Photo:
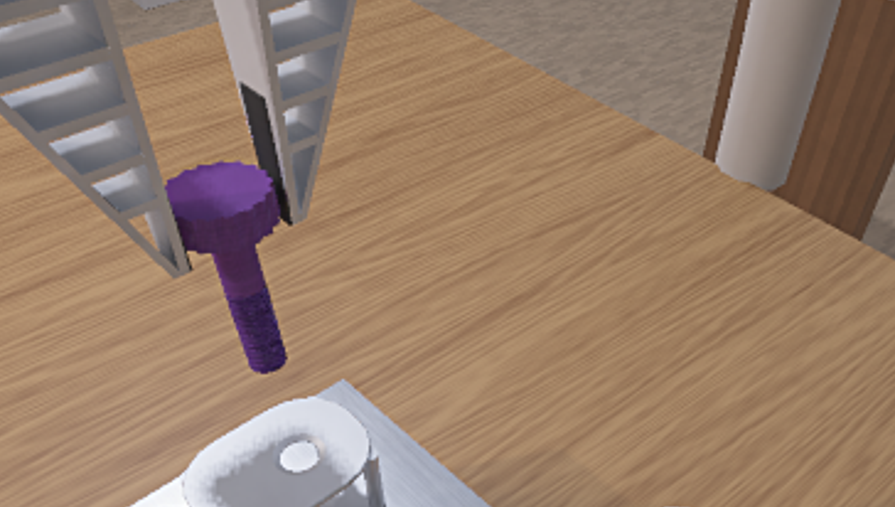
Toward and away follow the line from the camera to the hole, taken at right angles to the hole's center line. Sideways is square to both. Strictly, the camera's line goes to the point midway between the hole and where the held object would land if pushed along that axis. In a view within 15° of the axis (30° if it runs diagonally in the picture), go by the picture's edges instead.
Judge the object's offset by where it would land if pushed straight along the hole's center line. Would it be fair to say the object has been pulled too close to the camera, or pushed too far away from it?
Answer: pushed
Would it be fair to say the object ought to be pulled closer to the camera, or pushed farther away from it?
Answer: pulled
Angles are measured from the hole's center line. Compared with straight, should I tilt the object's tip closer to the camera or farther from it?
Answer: Farther from the camera.
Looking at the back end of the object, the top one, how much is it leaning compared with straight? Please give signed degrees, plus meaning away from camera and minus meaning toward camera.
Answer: +3°
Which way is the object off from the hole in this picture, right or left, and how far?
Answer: Left, 1.3 mm
